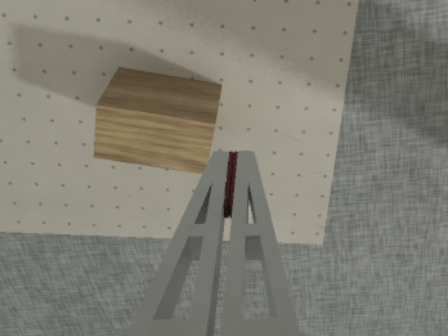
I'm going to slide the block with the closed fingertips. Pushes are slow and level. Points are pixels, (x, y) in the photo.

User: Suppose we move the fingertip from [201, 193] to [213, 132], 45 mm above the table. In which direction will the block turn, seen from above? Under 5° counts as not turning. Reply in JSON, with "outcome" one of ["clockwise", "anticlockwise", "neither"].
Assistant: {"outcome": "anticlockwise"}
